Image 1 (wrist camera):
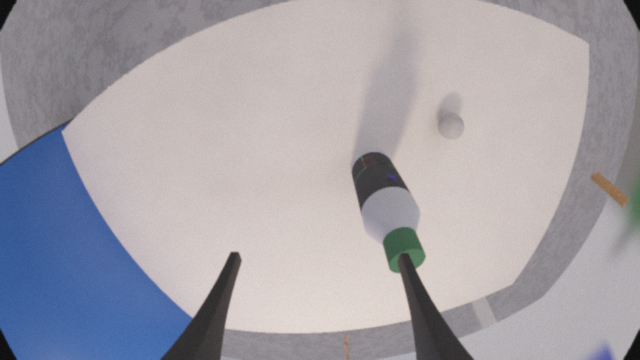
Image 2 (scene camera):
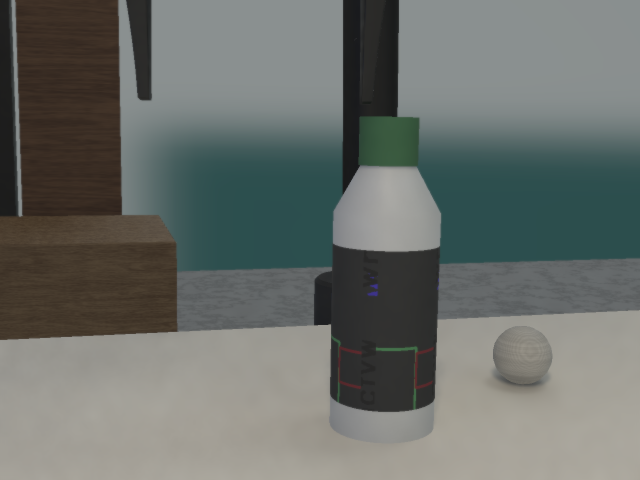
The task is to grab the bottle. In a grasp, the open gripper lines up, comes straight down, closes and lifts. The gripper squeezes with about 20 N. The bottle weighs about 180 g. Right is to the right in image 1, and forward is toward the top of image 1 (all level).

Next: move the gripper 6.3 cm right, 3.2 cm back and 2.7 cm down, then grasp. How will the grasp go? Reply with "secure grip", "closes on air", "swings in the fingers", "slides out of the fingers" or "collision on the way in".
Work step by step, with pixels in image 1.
Open fingertips: (336, 258) and (446, 250)
Their height above the table: 12.8 cm
Way in: clear.
The fingers overlap it by 2.1 cm from their tips.
They meet a corner or a slope.
That's too steep for friction to hold.
Answer: slides out of the fingers

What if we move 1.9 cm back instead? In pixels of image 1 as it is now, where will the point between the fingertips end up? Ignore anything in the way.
(319, 277)

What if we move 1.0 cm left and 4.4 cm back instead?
(306, 295)
